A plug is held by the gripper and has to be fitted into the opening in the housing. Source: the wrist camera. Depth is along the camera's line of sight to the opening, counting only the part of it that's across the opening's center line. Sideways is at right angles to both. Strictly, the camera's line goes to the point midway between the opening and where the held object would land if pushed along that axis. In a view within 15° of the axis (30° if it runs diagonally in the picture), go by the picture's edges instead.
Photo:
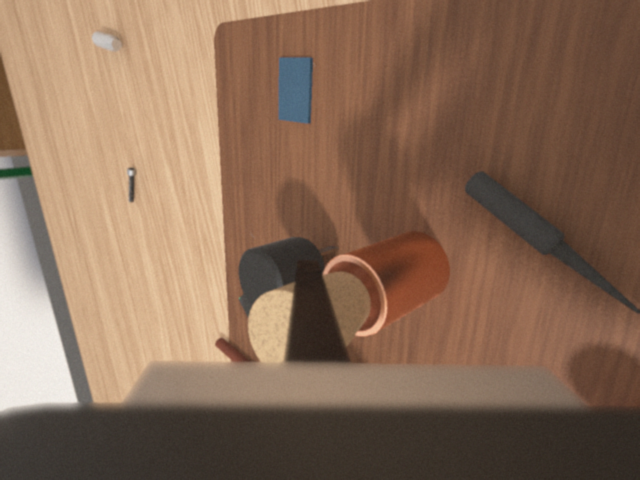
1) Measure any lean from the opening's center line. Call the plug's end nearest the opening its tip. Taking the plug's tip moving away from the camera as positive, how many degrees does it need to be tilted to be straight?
-14°
